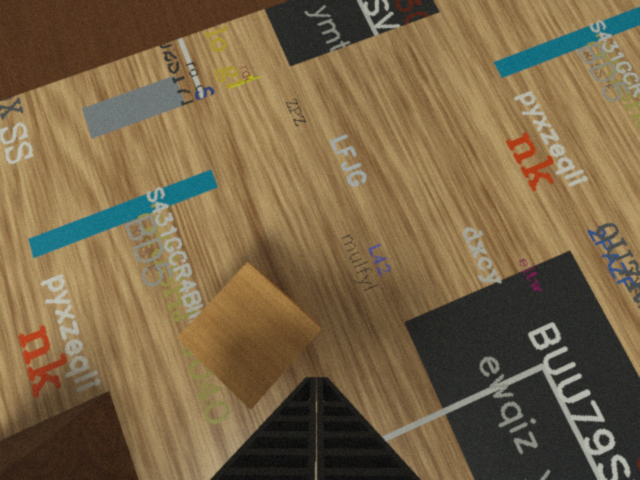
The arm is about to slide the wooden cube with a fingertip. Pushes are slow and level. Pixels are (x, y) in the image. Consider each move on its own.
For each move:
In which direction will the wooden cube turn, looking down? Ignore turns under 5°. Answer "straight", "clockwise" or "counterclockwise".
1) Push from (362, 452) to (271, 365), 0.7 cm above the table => clockwise
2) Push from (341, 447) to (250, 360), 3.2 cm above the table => clockwise
